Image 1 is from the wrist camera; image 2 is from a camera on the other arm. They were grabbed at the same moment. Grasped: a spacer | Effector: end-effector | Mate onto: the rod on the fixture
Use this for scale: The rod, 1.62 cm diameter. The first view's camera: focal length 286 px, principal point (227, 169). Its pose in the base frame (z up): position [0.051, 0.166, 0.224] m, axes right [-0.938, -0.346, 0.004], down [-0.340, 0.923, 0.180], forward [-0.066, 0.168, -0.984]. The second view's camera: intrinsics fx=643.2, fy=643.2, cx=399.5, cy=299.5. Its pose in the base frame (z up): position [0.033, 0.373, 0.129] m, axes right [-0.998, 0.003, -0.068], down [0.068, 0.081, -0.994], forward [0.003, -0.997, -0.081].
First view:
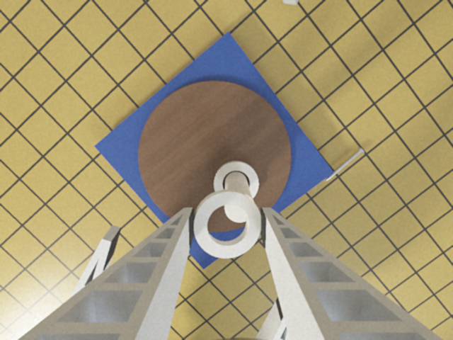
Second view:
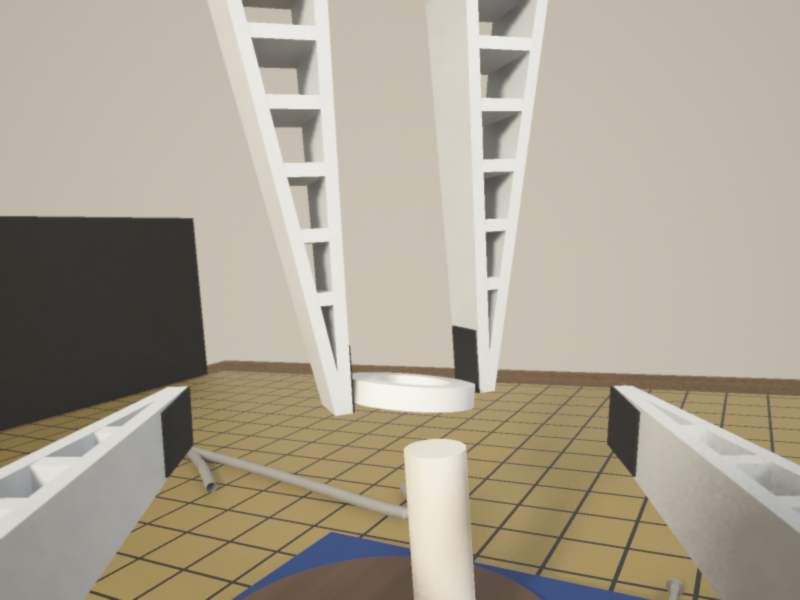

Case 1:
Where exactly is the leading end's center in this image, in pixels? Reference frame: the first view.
(226, 221)

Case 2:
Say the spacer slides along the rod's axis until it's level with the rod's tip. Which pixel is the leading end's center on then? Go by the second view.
(412, 455)

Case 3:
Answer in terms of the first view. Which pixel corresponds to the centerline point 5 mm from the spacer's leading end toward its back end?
(228, 224)

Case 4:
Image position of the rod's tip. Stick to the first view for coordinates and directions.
(239, 208)

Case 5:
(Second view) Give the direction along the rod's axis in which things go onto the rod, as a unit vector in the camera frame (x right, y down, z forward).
[0.07, 0.99, 0.08]

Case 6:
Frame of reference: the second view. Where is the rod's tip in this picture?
(434, 448)

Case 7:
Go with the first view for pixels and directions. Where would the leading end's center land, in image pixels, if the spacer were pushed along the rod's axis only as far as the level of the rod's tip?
(226, 212)

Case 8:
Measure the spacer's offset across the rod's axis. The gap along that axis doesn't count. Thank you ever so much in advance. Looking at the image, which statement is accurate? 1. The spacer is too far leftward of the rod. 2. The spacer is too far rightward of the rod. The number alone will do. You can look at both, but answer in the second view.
1

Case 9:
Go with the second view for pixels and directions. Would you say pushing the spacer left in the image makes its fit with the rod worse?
Yes

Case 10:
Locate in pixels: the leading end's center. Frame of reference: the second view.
(408, 402)

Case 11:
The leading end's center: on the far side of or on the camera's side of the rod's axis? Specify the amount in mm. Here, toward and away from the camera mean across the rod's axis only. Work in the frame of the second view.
Camera's side, 5 mm

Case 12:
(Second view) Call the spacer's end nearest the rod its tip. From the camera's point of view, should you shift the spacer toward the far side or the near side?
The far side

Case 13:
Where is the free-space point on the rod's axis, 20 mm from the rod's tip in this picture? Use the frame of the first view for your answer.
(241, 221)

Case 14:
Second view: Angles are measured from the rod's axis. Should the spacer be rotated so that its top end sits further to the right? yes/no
no

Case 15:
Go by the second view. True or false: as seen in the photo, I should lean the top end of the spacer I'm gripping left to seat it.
True

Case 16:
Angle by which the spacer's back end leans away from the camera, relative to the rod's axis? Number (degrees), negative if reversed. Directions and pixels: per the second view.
6

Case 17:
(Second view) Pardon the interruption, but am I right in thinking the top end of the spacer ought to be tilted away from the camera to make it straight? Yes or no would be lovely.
No

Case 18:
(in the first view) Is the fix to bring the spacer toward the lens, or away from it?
Toward the lens, 2 mm.

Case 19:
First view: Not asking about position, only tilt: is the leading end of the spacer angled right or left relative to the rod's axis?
Left

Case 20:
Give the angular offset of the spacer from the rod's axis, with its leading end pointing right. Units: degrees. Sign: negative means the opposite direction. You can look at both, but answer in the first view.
-10
